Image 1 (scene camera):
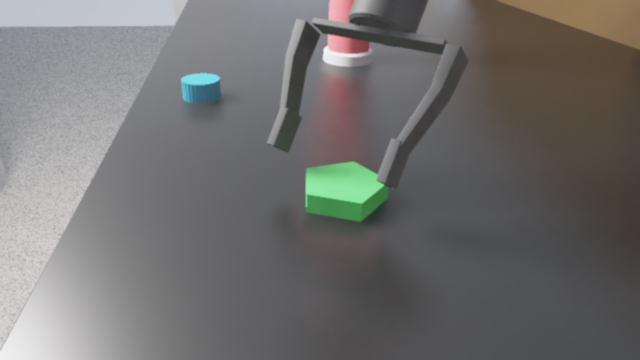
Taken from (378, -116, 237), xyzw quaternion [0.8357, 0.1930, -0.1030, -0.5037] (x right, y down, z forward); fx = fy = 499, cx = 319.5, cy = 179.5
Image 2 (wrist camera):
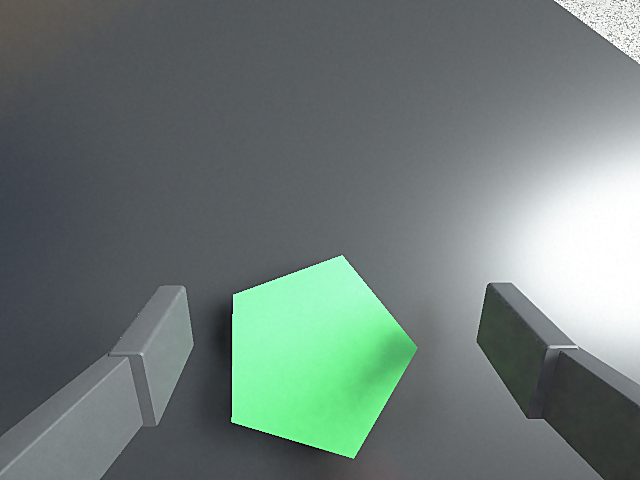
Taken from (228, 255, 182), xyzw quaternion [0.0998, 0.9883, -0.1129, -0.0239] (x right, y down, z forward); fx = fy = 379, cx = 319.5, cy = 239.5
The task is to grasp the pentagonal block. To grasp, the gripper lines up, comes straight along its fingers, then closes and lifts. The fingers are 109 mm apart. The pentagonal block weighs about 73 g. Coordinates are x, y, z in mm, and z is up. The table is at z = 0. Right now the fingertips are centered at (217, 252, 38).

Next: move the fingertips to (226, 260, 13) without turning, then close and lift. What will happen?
It's held firmly, and lifts cleanly.
